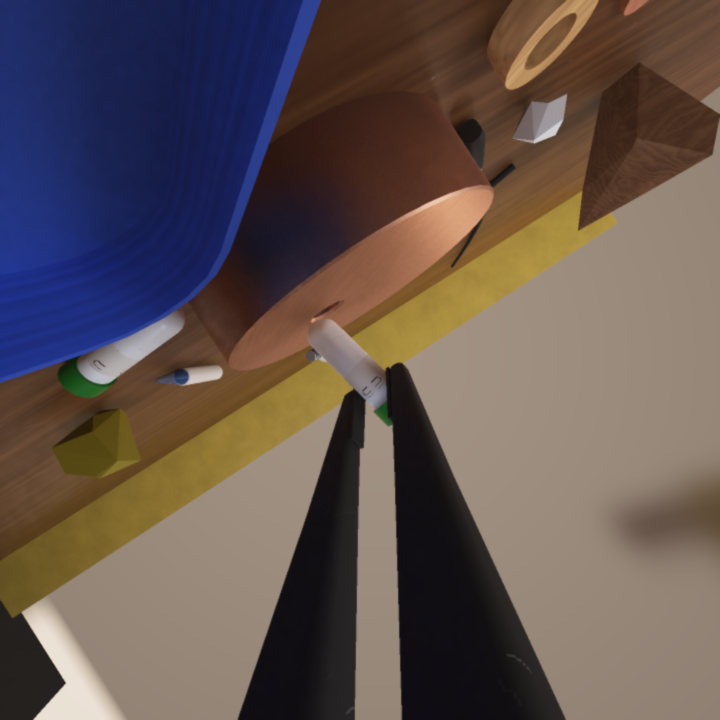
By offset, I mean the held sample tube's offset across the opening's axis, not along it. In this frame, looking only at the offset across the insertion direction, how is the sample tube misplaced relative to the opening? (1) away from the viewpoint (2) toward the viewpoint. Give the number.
2

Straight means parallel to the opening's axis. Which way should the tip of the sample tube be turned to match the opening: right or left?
Right

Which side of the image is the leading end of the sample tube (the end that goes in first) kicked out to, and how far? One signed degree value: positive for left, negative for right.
13°

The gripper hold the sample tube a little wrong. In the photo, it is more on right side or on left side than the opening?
Left side

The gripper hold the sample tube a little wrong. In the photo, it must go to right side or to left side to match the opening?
Right side

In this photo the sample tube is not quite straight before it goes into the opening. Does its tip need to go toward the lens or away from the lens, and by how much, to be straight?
Toward the lens, 3°
